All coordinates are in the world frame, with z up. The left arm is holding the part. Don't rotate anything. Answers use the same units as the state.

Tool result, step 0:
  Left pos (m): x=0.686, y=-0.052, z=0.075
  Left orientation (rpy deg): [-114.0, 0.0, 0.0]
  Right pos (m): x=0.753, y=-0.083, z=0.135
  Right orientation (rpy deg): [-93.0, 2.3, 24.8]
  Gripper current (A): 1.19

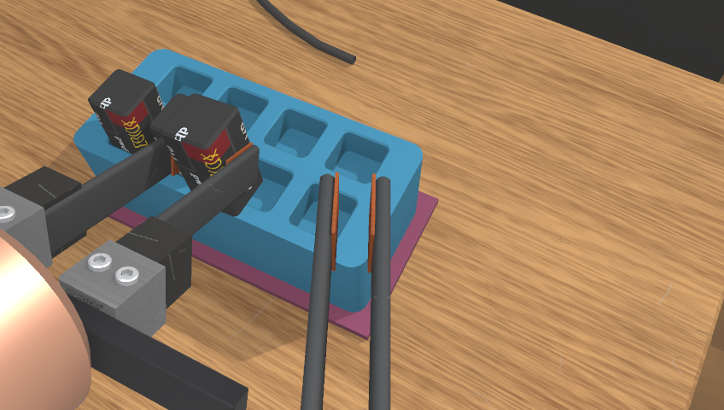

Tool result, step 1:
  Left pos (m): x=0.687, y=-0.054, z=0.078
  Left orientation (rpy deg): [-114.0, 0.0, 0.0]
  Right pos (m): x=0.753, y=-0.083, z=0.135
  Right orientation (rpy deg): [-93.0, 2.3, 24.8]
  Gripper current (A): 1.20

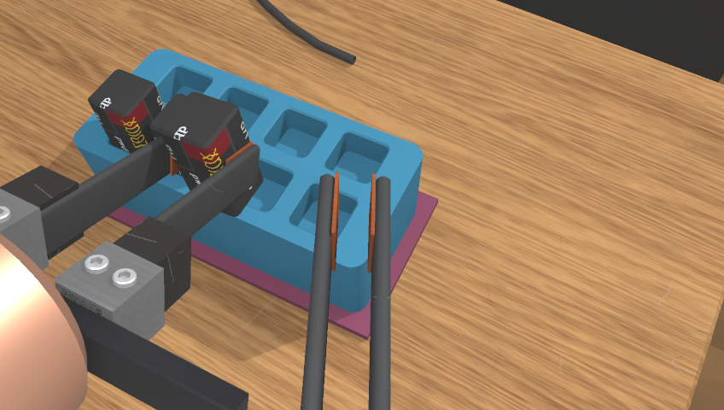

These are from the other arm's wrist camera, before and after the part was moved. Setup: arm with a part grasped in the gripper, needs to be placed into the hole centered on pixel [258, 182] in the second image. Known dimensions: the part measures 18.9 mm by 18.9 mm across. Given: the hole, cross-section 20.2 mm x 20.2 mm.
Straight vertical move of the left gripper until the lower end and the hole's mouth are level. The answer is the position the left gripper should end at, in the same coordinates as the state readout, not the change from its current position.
x=0.687, y=-0.054, z=0.063

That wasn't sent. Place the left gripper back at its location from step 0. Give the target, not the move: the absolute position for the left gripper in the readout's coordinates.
x=0.686, y=-0.052, z=0.075

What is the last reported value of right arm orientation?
[-93.0, 2.3, 24.8]
